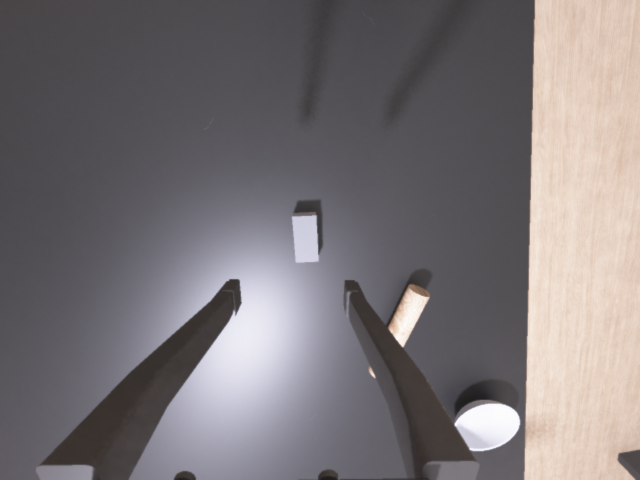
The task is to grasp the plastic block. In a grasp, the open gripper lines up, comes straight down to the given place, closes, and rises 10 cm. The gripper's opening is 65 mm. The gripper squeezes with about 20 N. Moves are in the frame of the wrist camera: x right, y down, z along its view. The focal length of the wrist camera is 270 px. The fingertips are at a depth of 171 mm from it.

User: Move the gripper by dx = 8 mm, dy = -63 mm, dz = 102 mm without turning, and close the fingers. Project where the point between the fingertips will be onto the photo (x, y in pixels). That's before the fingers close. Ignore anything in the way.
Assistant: (311, 210)

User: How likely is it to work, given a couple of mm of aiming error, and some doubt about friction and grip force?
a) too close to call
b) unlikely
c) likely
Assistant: a
